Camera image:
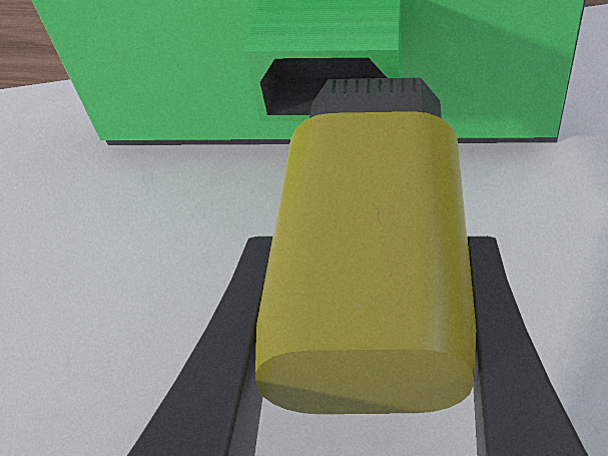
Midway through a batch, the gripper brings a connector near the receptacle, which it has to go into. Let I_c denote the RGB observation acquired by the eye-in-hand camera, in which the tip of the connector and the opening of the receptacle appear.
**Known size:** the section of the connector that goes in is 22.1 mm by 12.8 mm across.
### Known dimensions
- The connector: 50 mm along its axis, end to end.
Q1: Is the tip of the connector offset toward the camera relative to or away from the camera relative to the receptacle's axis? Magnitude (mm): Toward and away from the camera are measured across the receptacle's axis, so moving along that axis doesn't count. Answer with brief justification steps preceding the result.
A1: Tip at [376, 106], receptacle at [325, 87]
Gap along the axis ≈ 2.5 mm
Pushed straight in, it lands at [376, 96]
Its miss has a component of 4.2 px away from the camera
Scale that way ≈ 4.21 px/mm
Offset = 4.2 / 4.21 = 1.0 mm
Answer: away, 1.0 mm
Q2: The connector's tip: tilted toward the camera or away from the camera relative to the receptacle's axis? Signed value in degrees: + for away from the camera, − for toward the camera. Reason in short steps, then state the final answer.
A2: Tip at [376, 106]
50 mm back along its center line: [364, 383]
If it were straight, that would be at [359, 395]
The difference has a component of 11.6 px toward the camera
At about 3.68 px/mm, that's 11.6 / 3.68 = 3.2 mm
Its rear end leans asin(3.2 / 50) = 4° that way, so its tip points away from the camera
Answer: +4
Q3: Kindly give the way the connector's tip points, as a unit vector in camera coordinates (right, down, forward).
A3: [0.00, -0.65, 0.76]
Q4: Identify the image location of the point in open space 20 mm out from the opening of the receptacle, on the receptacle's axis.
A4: [313, 175]
